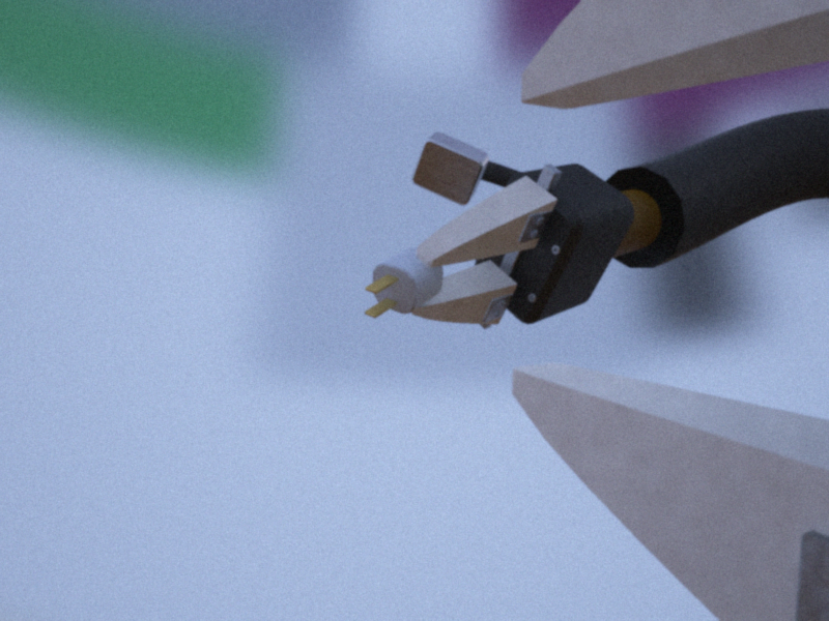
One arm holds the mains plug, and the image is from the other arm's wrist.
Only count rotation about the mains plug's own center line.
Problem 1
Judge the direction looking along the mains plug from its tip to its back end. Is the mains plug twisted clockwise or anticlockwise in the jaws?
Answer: anticlockwise

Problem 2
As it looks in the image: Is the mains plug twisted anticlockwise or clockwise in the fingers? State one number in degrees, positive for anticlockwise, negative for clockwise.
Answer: 16

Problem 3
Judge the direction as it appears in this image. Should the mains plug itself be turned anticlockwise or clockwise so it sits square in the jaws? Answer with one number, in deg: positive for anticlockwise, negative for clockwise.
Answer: -16
